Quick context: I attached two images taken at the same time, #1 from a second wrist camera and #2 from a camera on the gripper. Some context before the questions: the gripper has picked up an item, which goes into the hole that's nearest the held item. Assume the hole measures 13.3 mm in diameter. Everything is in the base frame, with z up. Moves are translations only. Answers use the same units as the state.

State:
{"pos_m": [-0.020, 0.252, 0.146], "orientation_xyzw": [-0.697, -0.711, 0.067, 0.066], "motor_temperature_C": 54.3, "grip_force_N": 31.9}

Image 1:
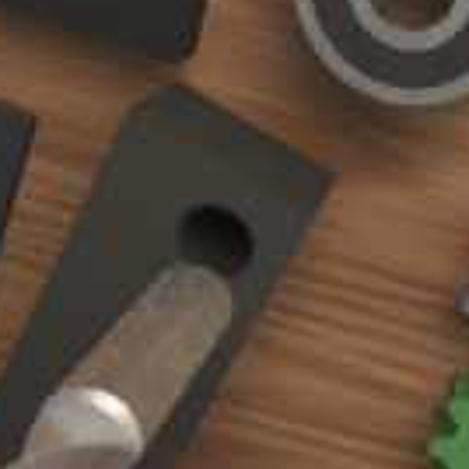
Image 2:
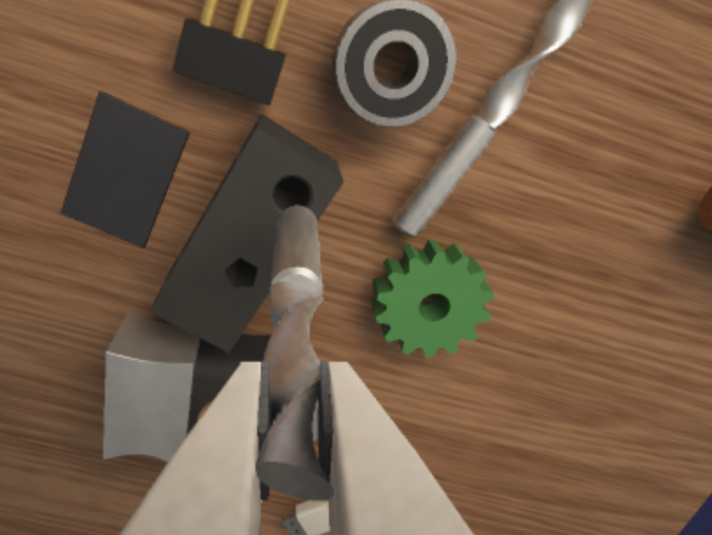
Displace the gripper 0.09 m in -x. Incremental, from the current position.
[-0.090, 0.000, 0.000]
